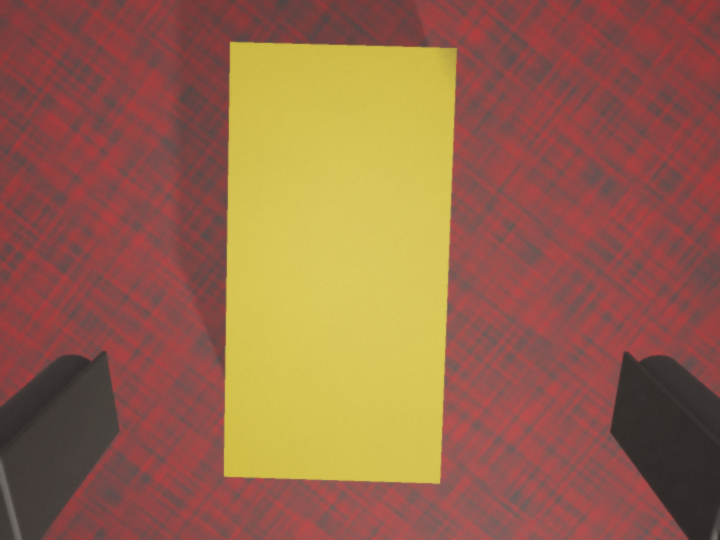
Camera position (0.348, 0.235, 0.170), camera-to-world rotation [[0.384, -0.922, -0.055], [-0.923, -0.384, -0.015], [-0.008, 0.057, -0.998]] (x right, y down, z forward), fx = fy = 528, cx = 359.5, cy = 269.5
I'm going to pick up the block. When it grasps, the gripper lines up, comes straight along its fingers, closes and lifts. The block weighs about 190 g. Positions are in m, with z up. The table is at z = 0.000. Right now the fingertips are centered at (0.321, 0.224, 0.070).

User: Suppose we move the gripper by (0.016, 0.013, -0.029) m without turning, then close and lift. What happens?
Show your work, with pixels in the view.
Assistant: Open fingertips: (143, 279) and (535, 279)
Their height above the table: 0.041 m
Way in: clear.
Between the pads: nothing. They close 0.008 m short of it.
Answer: The fingers miss it, and close on air.
